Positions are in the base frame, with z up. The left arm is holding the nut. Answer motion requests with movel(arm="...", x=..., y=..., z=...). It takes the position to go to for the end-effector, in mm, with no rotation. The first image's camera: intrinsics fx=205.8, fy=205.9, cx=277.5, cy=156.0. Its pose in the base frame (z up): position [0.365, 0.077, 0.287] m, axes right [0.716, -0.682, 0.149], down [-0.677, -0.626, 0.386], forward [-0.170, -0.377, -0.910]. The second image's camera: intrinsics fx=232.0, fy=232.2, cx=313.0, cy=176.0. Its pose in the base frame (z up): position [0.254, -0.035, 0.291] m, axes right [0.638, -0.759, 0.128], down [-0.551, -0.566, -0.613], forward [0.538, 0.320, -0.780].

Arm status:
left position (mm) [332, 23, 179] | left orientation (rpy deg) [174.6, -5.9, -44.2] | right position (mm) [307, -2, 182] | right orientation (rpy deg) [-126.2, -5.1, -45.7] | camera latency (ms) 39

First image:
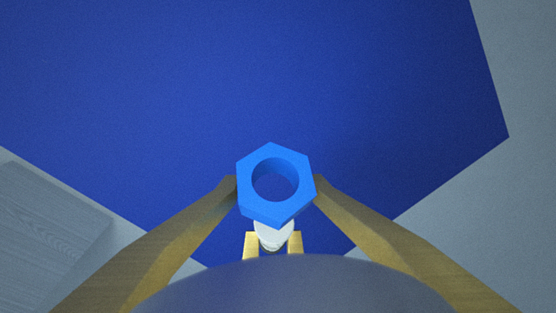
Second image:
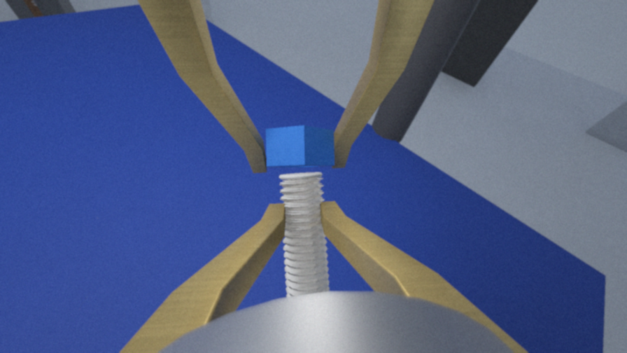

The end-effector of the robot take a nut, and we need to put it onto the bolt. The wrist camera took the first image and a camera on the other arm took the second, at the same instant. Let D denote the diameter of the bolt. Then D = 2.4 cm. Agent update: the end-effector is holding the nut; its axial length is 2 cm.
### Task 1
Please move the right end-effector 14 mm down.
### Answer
movel(arm="right", x=307, y=-2, z=168)
